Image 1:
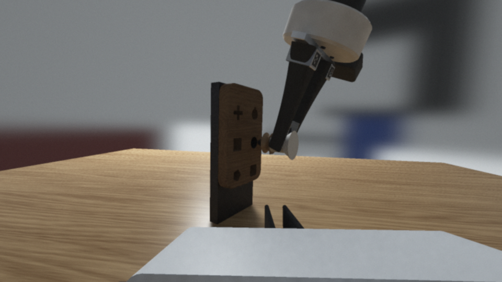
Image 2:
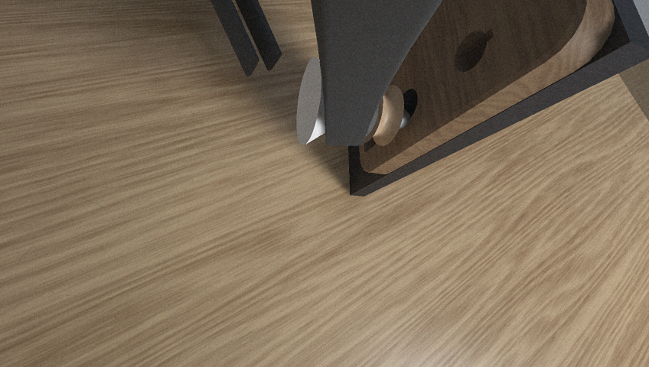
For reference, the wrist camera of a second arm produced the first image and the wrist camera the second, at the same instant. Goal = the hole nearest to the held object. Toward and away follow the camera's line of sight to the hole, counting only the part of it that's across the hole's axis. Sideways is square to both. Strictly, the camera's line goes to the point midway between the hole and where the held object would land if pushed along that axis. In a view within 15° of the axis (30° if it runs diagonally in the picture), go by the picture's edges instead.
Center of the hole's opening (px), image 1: (254, 142)
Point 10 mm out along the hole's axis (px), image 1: (260, 143)
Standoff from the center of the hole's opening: 2 mm
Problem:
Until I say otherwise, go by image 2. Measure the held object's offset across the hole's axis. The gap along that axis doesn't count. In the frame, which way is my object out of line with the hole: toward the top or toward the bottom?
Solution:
bottom
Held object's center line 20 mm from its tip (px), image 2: (367, 113)
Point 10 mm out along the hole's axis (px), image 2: (389, 100)
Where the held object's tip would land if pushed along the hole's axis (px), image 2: (409, 120)
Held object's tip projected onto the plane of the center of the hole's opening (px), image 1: (257, 142)
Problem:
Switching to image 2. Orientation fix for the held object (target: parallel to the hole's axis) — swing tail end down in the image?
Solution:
No
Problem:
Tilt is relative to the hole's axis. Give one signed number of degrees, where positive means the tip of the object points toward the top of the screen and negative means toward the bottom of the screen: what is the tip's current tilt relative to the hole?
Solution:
2
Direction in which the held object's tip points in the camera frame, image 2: [0.94, 0.07, 0.34]
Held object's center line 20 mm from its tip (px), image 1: (272, 143)
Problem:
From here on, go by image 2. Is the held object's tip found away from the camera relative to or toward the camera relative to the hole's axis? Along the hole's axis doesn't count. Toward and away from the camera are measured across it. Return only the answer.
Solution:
Toward
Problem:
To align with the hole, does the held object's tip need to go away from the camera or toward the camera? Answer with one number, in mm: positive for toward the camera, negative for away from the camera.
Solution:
-5
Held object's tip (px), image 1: (258, 142)
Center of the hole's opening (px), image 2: (407, 105)
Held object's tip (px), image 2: (405, 119)
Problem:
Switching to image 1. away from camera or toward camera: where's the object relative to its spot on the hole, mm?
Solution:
away from camera, 8 mm
